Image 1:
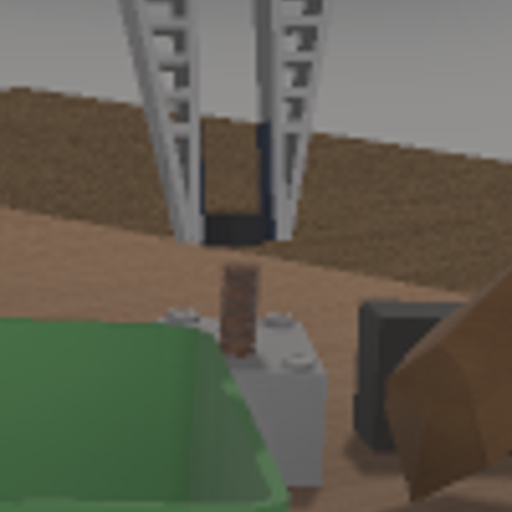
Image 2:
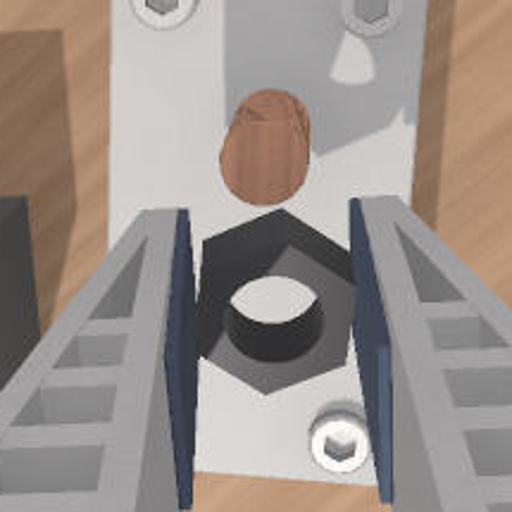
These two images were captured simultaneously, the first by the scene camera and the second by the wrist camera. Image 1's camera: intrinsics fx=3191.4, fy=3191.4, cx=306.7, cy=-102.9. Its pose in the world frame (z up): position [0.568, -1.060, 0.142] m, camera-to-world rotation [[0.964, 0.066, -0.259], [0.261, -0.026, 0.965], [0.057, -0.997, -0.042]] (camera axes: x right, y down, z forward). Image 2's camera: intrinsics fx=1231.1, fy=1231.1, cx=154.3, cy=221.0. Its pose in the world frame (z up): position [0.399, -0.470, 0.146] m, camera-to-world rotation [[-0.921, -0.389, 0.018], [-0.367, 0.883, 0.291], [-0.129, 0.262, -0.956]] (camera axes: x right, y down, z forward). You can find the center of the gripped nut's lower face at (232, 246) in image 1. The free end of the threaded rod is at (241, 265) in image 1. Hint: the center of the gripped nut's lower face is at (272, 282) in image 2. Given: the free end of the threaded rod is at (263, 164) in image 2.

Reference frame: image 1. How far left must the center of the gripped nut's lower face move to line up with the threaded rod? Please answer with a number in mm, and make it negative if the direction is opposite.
-2.1
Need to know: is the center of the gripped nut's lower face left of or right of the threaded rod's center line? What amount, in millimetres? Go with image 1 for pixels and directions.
2.1 mm left
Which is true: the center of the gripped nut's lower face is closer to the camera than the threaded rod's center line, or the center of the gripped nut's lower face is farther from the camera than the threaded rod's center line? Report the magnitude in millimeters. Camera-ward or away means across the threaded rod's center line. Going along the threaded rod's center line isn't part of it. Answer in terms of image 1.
9.9 mm farther
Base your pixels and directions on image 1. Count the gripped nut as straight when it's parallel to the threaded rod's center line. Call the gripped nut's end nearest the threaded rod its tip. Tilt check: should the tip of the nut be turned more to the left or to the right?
left
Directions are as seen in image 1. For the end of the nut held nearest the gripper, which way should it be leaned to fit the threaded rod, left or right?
right
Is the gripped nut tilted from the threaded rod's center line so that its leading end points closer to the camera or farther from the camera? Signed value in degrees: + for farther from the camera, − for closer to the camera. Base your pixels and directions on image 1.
-10
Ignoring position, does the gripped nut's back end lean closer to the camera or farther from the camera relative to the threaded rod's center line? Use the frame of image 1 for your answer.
farther
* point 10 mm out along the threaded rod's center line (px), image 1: (244, 216)
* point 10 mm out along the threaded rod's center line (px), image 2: (257, 191)
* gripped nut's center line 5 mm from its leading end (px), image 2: (273, 310)
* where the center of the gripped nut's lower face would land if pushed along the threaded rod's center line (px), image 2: (273, 274)
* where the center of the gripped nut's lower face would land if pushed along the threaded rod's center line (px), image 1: (231, 257)
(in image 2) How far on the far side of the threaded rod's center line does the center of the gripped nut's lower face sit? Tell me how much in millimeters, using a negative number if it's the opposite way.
9.9
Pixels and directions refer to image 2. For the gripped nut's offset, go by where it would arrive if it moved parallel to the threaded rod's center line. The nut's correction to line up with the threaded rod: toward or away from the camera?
Toward
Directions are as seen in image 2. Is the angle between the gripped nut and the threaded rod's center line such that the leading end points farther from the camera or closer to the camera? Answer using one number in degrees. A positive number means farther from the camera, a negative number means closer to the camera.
-10
